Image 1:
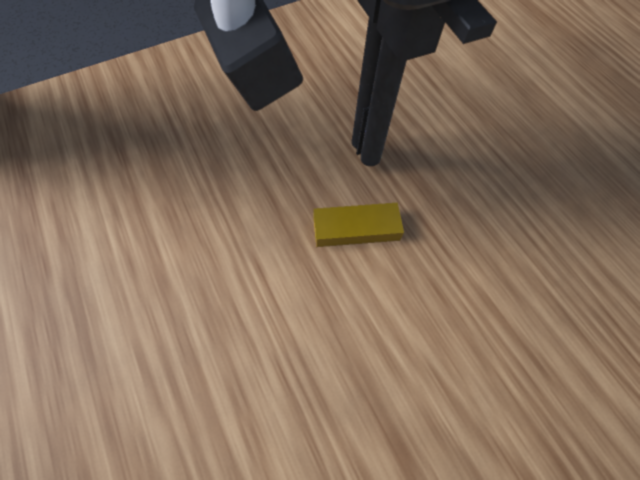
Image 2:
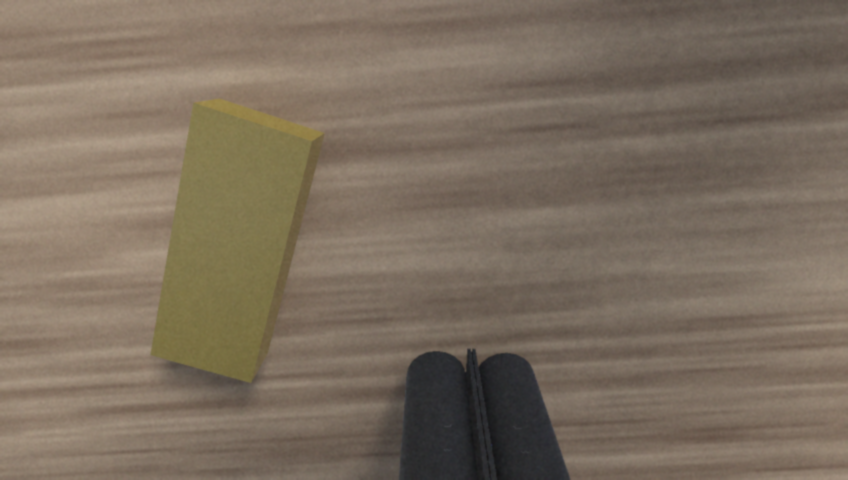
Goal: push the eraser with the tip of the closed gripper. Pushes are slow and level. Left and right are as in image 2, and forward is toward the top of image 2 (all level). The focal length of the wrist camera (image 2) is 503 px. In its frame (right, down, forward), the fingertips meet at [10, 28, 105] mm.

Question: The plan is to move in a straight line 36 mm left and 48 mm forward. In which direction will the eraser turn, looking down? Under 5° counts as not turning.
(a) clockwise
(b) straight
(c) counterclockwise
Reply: c
